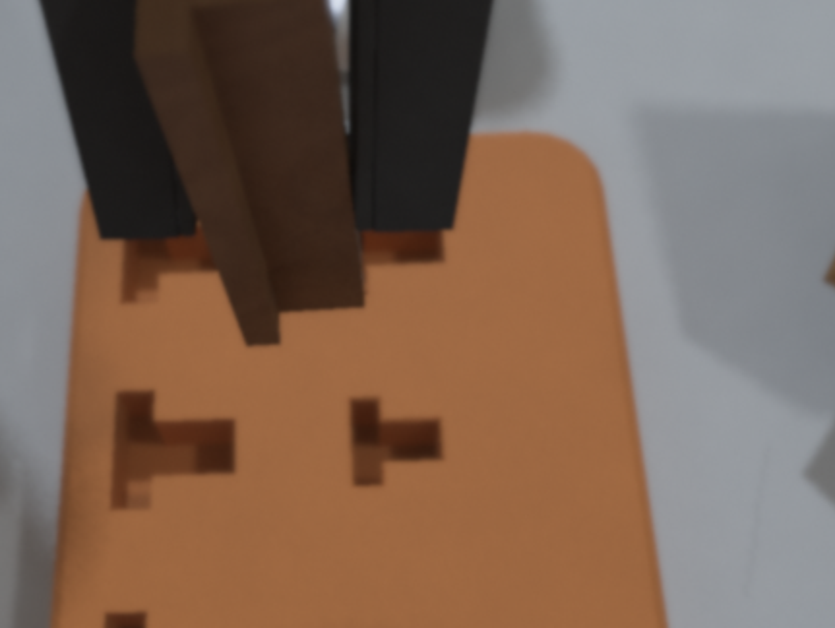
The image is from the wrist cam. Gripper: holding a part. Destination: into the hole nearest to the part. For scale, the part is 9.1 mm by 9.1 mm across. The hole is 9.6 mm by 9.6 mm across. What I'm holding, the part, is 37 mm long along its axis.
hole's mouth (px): (396, 440)
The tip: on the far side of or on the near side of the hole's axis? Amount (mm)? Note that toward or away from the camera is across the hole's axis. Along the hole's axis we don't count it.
near side, 0.6 mm
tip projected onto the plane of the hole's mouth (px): (323, 446)
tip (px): (304, 288)
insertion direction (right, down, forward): [0.07, 0.42, 0.90]
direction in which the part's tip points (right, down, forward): [0.12, 0.42, 0.90]
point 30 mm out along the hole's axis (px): (403, 334)
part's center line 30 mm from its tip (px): (249, 52)
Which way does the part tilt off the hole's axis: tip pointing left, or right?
right
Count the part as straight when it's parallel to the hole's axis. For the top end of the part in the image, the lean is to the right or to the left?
left
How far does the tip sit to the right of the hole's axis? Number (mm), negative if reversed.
-7.8
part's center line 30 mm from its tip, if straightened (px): (276, 52)
